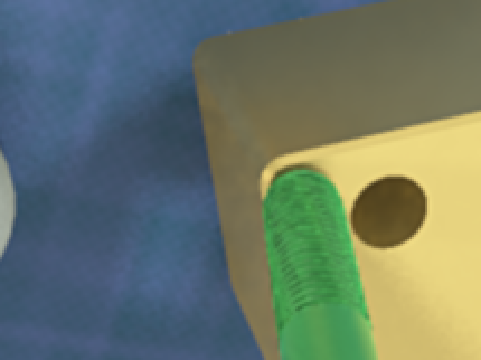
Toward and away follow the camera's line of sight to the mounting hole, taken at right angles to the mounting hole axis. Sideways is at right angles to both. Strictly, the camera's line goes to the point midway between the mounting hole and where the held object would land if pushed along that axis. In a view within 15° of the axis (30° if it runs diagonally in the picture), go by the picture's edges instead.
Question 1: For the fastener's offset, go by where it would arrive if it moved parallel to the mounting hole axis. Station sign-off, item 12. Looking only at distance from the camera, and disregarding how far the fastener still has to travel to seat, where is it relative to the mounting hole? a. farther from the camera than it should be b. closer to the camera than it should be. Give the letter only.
b

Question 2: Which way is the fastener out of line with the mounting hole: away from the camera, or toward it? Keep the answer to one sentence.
It is out of line toward the camera.

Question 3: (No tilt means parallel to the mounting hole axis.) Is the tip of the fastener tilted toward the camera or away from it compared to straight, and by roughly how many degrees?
Away from the camera, 5°

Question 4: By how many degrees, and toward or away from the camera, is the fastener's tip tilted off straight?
5 degrees, away from the camera.

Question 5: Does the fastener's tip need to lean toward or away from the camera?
It needs to lean toward the camera.

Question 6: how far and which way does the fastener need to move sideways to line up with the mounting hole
8.5 mm right

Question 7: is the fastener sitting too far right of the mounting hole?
no

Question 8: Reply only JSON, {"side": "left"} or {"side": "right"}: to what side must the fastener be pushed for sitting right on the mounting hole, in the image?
{"side": "right"}

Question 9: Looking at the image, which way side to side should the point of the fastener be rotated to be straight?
Left
